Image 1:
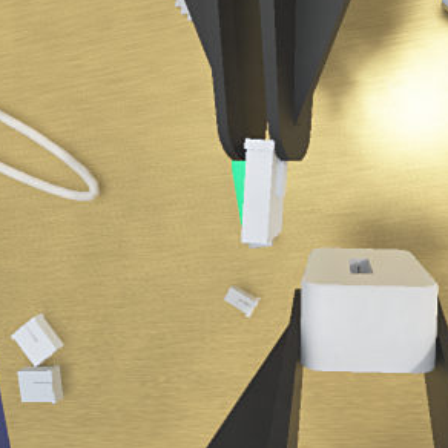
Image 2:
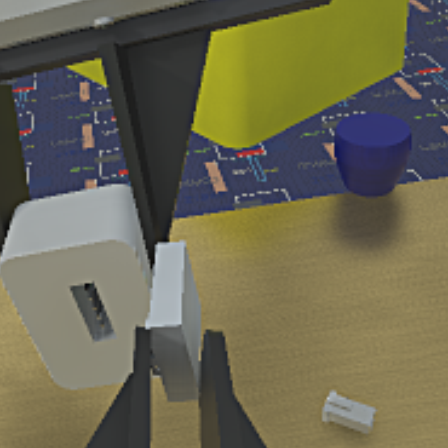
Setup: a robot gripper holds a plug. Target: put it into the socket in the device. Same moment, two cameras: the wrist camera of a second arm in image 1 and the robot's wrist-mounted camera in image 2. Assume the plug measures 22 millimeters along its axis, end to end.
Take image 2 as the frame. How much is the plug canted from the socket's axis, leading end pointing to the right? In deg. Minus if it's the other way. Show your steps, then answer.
Leading end at [179, 275]
20 mm back along its center line: [174, 356]
If it were straight, that would be at [180, 355]
The difference has a component of 5.1 px to the left
At about 5.77 px/mm, that's 5.1 / 5.77 = 0.9 mm
Its rear end leans asin(0.9 / 20) = 3° that way, so its leading end points to the right
Final answer: 3
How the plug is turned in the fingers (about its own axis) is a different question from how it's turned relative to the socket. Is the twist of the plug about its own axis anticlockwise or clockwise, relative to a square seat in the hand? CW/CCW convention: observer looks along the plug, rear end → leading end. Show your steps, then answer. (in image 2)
Across its leading end, its midline runs from [165, 277] to [193, 274]
Square in the fingers, that would run from [165, 274] to [193, 277]
So it's rolled about 15° anticlockwise
Final answer: Anticlockwise
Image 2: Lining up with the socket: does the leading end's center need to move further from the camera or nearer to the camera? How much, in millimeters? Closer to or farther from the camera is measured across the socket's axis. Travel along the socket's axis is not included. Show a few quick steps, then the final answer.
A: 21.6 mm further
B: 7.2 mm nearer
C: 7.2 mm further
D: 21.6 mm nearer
Image 2: leading end at [179, 275], socket at [93, 313]
Image 1: leading end at [263, 237], socket at [360, 265]
Let g be the gap along the axis, d the offset away from image 2's camera, and s the offset to the right in image 2
s ≈ 17.5 mm
In image 2 it looks -9.2 mm out along the axis: 0.72 g + 0.69 d - 0.05 s = -9.2
In image 1 it looks 5.5 mm out along the axis: 0.98 g + 0.21 d + 0.06 s = 5.5
Solving: g = 9.2 mm, d = -21.6 mm
Final answer: A
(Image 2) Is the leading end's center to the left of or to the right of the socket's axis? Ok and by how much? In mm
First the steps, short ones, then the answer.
Leading end at [179, 275], socket at [93, 313]
Gap along the axis ≈ 9.4 mm
Pushed straight in, it lands at [179, 244]
Its miss has a component of 80.5 px to the right
Scale that way ≈ 4.61 px/mm
Offset = 80.5 / 4.61 = 17.5 mm
Final answer: Right, 17.5 mm
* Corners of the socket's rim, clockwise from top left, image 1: [348, 258], [368, 258], [373, 274], [350, 273]
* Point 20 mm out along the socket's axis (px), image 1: [362, 190]
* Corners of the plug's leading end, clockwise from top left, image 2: [156, 243], [185, 239], [201, 306], [174, 309]
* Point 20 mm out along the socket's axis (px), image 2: [84, 385]
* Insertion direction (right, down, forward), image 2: [0.05, -0.56, 0.83]
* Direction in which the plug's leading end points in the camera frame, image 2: [0.09, -0.57, 0.82]
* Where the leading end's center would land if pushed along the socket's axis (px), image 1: [262, 277]
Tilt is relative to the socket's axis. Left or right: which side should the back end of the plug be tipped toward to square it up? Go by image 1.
Left
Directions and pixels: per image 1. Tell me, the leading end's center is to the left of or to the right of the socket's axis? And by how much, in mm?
Left, 24.2 mm
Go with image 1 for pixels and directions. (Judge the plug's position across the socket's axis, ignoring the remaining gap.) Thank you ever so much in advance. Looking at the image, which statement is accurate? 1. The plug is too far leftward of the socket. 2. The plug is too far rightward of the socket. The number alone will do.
1
